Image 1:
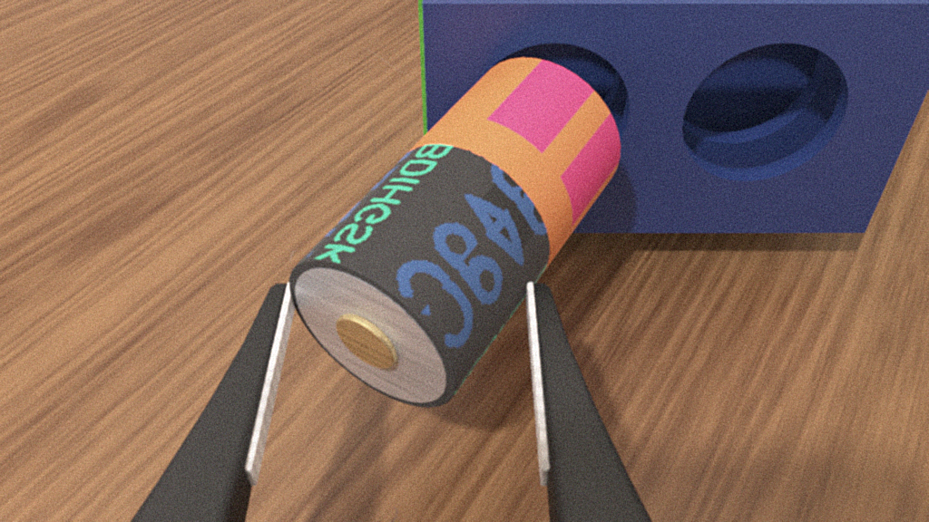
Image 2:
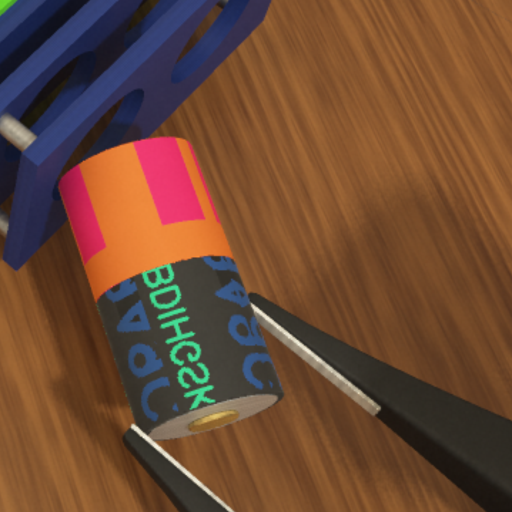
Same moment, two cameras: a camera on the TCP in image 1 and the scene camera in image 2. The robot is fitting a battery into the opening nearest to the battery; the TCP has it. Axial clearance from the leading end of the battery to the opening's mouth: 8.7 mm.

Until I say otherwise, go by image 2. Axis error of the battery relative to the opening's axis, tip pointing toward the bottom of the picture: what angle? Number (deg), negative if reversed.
-30.8
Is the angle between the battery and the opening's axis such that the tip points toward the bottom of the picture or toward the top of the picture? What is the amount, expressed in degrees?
up, 30.8 degrees
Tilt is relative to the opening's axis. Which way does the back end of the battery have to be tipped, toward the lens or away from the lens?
Away from the lens
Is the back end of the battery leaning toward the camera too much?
Yes
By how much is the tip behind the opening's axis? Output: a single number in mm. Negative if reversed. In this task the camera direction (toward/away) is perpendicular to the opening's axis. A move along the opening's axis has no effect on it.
-2.8
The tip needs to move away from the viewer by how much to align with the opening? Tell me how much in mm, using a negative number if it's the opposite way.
2.8
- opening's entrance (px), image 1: (548, 116)
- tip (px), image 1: (545, 129)
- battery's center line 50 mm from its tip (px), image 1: (406, 293)
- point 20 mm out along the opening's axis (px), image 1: (556, 172)
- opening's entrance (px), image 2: (98, 145)
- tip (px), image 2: (124, 166)
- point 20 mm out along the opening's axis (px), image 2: (164, 197)
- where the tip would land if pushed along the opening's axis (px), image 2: (96, 143)
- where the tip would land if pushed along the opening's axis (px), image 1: (542, 106)
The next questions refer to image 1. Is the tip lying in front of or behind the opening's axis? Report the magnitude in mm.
in front, 2.7 mm
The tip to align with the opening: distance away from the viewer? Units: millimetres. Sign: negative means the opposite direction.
2.7
